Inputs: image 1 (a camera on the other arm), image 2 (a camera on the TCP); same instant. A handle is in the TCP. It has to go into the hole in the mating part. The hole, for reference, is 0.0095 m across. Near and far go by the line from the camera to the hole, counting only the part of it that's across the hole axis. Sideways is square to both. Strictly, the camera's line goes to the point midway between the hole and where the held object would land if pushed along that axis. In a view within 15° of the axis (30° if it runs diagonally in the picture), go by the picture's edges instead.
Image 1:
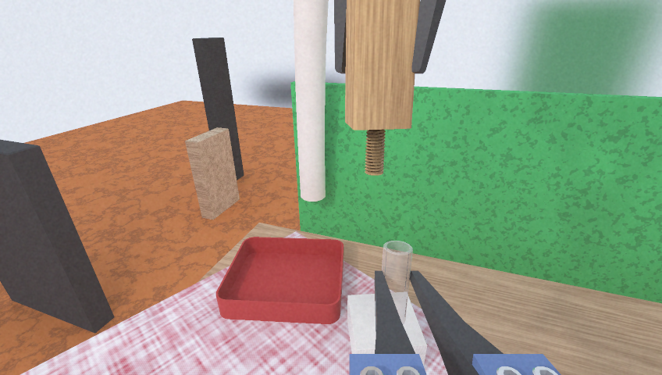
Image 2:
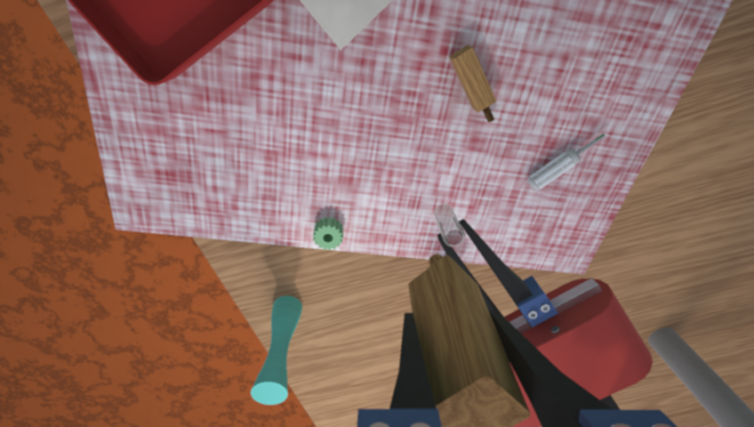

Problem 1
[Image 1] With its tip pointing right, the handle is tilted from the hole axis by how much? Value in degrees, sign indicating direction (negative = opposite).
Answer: +0.9
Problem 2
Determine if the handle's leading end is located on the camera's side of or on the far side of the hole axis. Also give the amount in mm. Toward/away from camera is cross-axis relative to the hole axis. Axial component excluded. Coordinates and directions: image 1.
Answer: Far side, 7.8 mm
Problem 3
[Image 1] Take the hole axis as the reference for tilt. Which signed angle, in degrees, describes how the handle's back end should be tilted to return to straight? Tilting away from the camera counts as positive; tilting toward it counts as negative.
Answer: +1.8°
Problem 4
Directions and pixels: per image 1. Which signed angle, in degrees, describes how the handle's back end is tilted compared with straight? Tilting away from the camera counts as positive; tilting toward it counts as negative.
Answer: -1.8°
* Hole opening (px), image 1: (398, 246)
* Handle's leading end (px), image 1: (374, 172)
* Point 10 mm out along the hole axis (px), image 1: (399, 225)
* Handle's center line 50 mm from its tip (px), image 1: (379, 42)
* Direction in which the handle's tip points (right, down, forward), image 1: [0.01, 0.94, 0.35]
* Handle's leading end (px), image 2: (436, 260)
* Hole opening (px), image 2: (454, 237)
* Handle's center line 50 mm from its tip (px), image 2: (457, 335)
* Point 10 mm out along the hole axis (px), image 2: (457, 245)
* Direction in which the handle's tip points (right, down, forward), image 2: [0.00, -0.42, 0.91]
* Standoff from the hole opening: 29.3 mm
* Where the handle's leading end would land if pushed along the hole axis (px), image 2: (428, 234)
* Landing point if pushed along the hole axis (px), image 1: (370, 235)
